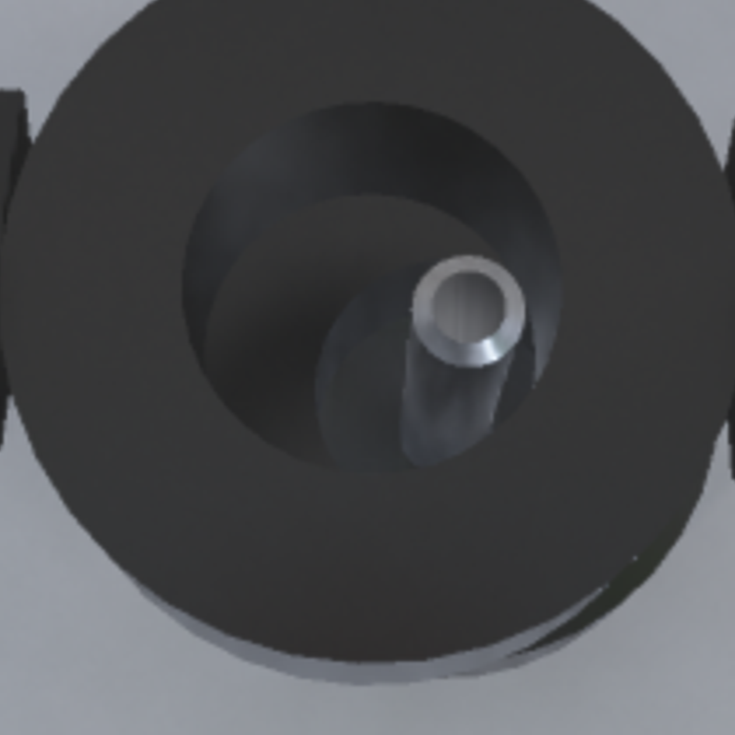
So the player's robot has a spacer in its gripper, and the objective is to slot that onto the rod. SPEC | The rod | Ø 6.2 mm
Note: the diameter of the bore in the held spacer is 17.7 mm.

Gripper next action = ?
Move the spacer 5 mm to the right. Then slide it straight on.
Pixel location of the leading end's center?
x=369, y=354
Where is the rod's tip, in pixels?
x=469, y=307
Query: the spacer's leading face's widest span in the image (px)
651
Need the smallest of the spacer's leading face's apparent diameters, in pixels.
637
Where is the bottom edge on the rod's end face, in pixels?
x=469, y=343
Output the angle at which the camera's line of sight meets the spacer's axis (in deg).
11
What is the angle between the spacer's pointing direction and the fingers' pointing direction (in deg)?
64
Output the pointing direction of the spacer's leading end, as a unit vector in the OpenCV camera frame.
[0.01, 0.24, 0.97]
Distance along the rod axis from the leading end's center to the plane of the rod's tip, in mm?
Hard to tell from nearly end-on: about 0 to 6 mm. A look from the side would settle it.
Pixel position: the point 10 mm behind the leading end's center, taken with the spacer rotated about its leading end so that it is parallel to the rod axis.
x=370, y=317
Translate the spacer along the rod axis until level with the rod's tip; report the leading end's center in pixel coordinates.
x=369, y=362
